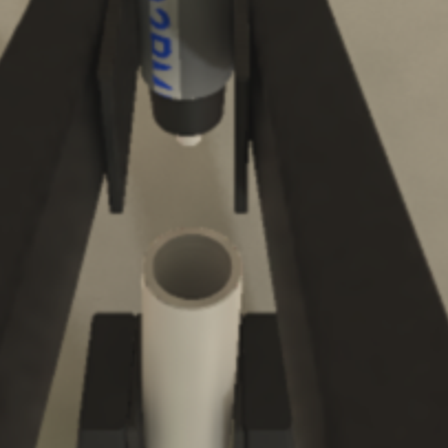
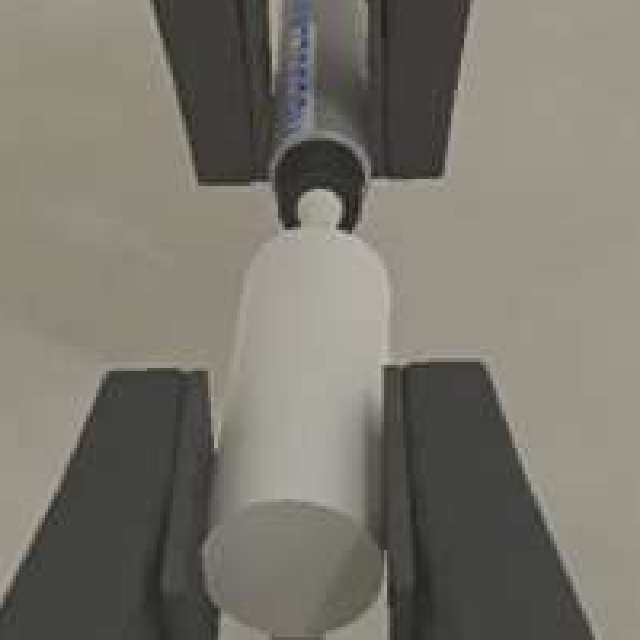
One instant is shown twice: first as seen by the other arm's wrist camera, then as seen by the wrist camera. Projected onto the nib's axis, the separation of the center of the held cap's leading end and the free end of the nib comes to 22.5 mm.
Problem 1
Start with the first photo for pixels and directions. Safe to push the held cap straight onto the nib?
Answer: No. Tilt the held cap's rear end 2.3 degrees to the right, pivoting on its leading end. Shift the held cap 5.8 mm further from the camera. Then slide it straight on.
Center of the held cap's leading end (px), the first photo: [192, 266]
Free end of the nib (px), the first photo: [189, 137]
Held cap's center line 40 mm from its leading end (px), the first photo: [187, 412]
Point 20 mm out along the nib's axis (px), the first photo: [191, 226]
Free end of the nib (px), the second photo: [319, 231]
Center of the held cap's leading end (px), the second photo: [317, 288]
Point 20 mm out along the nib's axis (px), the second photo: [317, 319]
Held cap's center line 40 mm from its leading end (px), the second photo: [295, 526]
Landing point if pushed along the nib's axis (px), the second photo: [319, 190]
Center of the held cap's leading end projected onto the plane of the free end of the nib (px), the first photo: [189, 166]

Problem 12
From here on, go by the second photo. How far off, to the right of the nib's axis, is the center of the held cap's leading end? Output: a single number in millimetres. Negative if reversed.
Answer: -0.1

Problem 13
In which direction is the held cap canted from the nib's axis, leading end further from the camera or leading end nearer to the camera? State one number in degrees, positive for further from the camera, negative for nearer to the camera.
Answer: 0.0

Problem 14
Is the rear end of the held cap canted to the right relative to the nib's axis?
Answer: No

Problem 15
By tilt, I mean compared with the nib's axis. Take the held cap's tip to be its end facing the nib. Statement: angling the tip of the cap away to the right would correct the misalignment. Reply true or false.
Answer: false
